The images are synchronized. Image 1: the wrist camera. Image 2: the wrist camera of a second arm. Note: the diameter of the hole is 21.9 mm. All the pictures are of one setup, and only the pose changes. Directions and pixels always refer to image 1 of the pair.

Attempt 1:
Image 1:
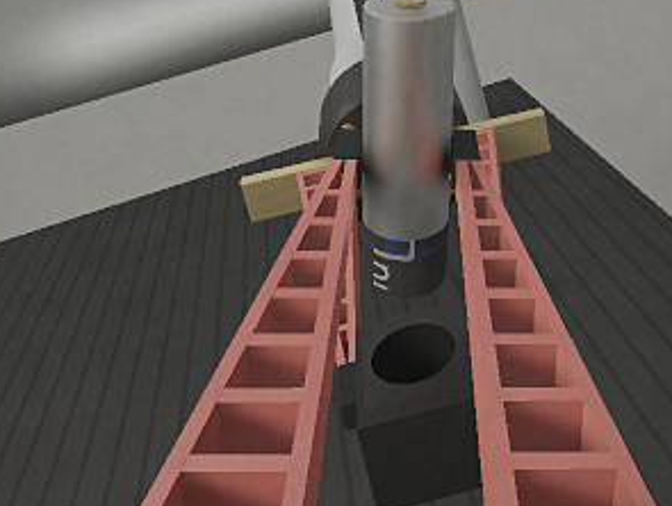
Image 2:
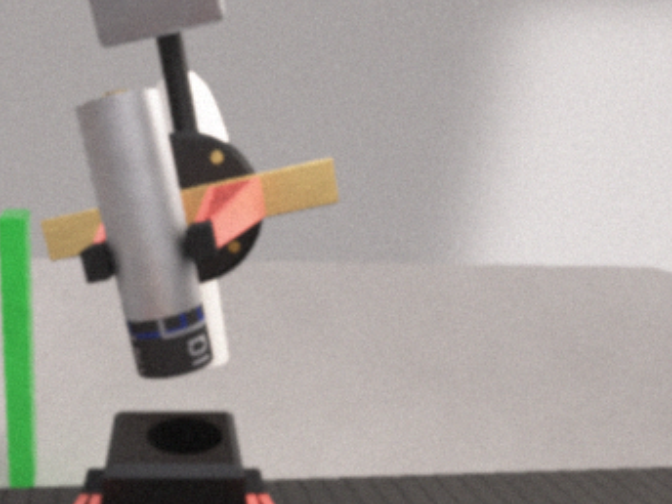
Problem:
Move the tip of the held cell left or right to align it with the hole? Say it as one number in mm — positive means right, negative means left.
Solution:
-2.5

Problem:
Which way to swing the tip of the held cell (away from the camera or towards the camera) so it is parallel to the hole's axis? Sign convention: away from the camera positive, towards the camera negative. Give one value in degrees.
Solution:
-6

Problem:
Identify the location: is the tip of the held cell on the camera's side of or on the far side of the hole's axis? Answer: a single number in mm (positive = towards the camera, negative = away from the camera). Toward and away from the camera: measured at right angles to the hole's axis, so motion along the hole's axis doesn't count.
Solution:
-1.1
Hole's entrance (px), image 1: [413, 352]
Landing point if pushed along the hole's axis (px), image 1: [421, 346]

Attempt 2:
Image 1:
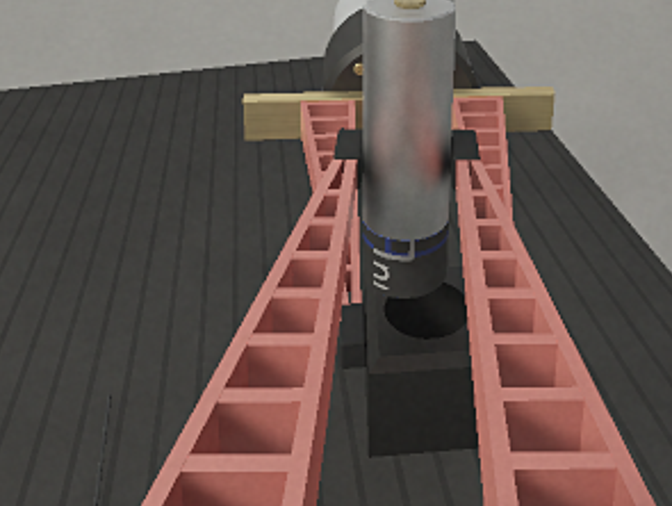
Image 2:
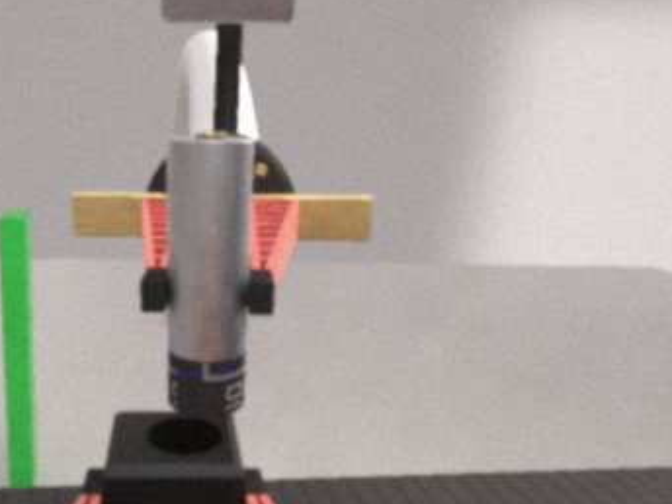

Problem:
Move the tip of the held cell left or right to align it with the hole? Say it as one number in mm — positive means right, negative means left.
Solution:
+5.8

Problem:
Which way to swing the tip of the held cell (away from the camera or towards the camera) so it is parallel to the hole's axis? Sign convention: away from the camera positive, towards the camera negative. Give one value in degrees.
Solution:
0

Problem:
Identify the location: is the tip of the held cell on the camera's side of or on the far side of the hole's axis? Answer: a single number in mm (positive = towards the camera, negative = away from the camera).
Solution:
+0.2
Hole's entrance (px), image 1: [427, 307]
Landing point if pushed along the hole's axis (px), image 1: [404, 308]

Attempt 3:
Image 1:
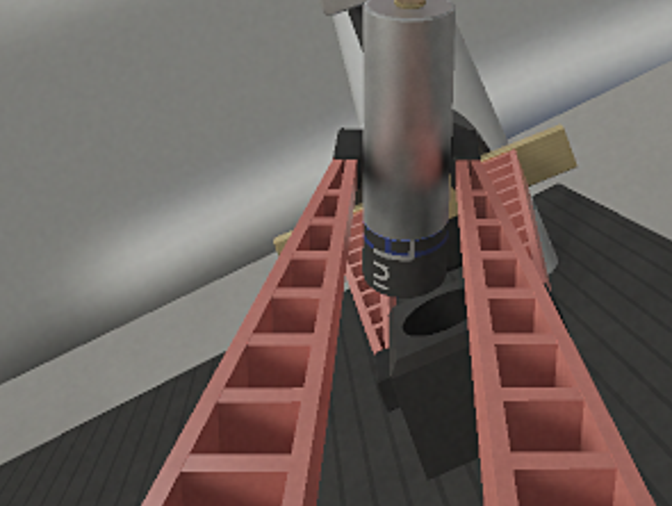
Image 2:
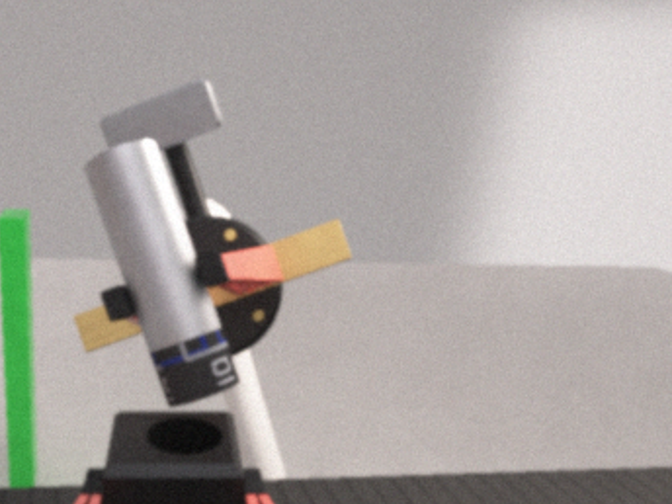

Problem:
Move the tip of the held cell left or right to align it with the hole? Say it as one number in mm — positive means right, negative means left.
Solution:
+5.5

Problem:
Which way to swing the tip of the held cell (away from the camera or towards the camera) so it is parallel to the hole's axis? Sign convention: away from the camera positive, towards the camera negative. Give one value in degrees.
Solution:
-20
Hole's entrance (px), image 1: [443, 311]
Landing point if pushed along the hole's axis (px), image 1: [422, 319]

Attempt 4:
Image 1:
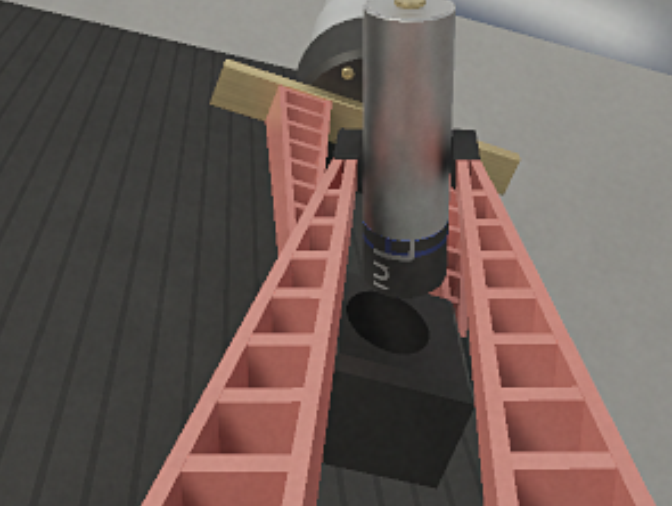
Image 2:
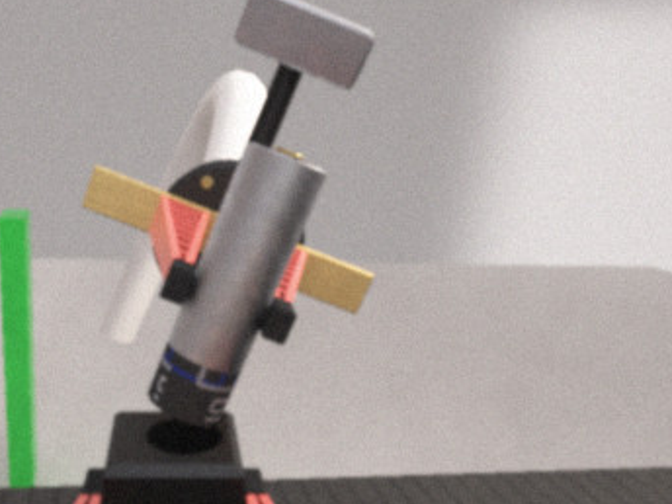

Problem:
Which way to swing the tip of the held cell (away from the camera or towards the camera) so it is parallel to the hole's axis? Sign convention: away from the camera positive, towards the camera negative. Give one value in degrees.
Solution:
-9

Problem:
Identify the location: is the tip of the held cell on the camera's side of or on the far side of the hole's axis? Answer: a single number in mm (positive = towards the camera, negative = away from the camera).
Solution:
-4.6
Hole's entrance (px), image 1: [388, 321]
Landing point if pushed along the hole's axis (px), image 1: [388, 309]

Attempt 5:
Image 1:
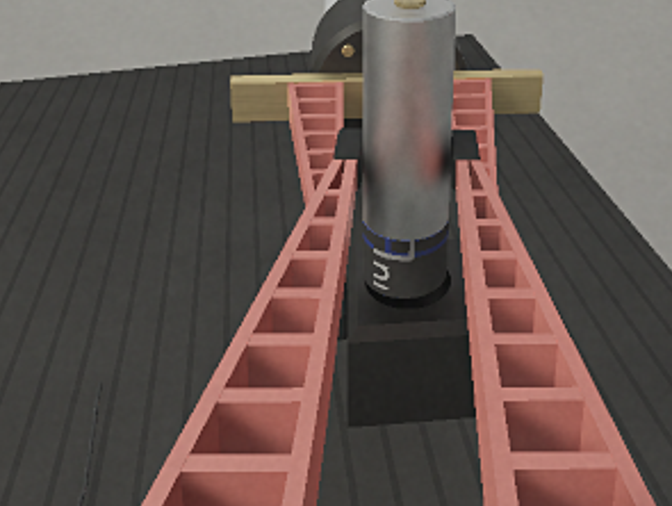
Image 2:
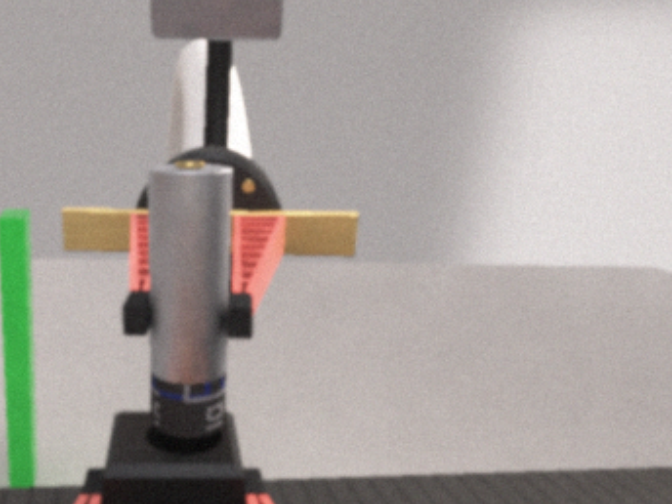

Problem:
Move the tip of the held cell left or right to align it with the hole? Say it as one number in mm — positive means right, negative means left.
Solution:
+0.8

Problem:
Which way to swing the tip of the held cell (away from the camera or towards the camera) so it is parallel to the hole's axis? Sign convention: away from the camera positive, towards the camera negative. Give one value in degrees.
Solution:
0

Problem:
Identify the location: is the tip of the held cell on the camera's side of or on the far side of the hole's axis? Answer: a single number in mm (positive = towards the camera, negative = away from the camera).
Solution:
+1.8
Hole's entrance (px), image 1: [408, 279]
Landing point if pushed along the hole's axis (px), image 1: [404, 284]
